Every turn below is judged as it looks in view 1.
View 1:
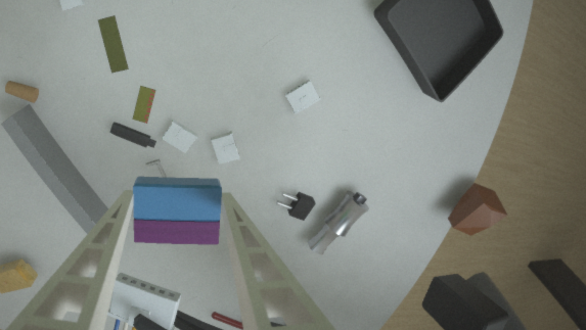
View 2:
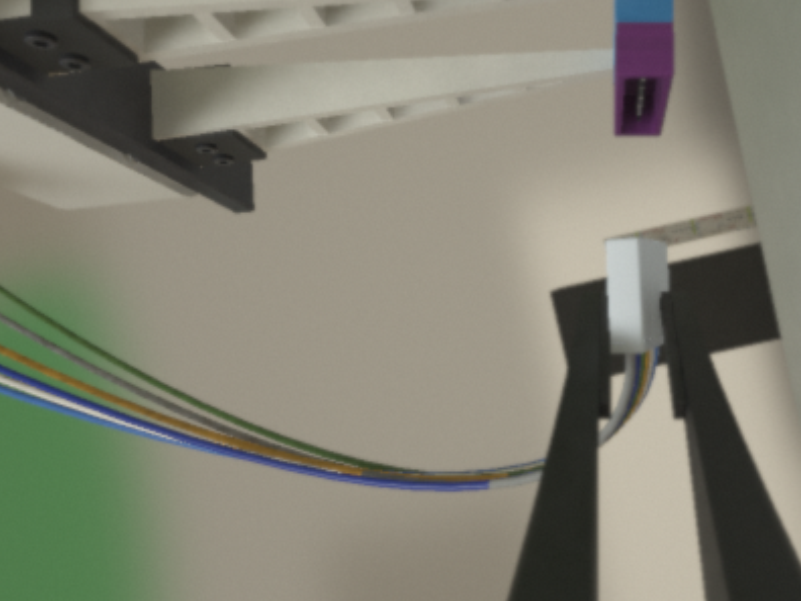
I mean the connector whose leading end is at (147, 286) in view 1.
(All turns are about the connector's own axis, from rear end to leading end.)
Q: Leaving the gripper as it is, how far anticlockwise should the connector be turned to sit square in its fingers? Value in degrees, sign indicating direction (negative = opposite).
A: +16

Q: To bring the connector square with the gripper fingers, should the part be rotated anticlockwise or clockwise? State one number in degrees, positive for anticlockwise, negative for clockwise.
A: +16
